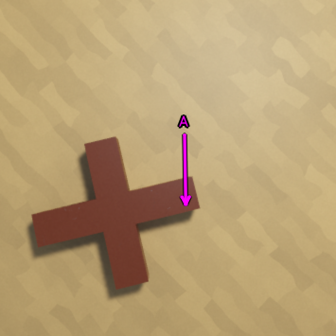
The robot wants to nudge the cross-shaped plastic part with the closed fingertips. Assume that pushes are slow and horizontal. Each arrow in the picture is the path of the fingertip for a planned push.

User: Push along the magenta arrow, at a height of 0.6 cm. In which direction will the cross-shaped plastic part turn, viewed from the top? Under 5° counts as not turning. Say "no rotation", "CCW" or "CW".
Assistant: CW
